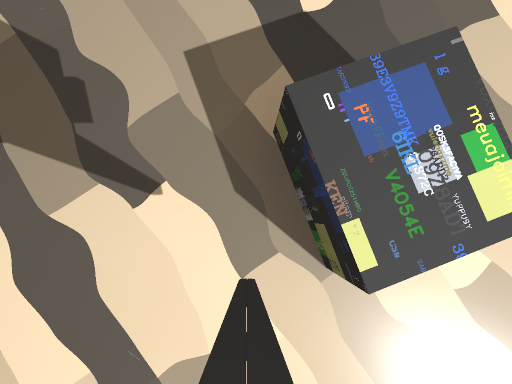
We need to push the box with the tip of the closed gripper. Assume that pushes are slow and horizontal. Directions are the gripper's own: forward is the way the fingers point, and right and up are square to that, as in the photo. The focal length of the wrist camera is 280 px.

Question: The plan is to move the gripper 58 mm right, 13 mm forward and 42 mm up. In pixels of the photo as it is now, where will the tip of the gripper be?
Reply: (374, 183)

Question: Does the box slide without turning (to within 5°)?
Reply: Yes
